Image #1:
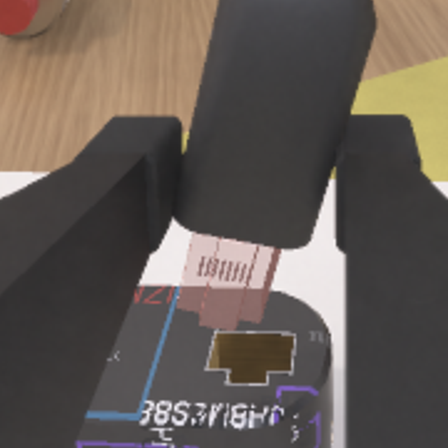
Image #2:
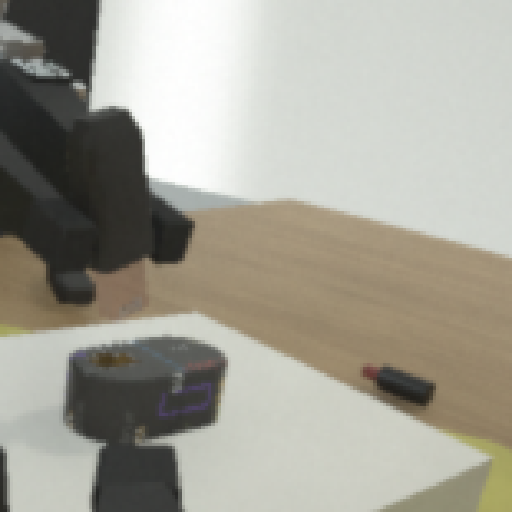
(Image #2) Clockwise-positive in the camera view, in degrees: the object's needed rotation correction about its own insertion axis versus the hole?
5°

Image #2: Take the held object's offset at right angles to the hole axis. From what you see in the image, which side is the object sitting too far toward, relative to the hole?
The right

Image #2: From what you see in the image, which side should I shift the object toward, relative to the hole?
The left

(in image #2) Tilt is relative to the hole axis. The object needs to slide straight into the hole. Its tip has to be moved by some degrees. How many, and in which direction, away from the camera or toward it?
10 degrees, toward the camera.

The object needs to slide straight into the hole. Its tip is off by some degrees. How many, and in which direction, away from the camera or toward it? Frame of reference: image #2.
10 degrees, away from the camera.

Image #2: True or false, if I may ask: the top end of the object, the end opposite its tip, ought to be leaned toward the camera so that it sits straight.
False

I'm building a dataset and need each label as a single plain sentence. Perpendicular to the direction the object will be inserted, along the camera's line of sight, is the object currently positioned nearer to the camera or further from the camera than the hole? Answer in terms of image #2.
It is positioned further from the camera.

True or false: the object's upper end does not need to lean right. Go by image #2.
false

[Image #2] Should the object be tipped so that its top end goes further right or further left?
right
